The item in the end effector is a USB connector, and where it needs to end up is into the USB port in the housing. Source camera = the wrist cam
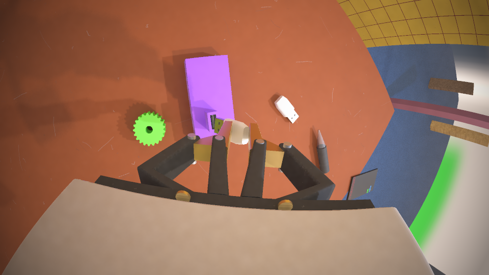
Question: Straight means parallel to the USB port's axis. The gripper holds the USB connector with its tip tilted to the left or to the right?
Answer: The tip is tilted to the left.
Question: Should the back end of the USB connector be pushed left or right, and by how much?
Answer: Left, 23°
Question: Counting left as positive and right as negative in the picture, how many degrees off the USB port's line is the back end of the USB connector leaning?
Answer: -23°
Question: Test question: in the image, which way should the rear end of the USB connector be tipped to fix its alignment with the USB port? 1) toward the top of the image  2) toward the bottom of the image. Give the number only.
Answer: 1
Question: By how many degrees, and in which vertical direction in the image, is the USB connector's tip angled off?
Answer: 5° up
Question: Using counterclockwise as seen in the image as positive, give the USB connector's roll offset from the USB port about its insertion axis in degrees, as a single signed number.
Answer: -12
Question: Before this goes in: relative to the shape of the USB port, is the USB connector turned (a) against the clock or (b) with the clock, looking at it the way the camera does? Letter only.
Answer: b
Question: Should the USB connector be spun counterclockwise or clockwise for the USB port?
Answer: Counterclockwise
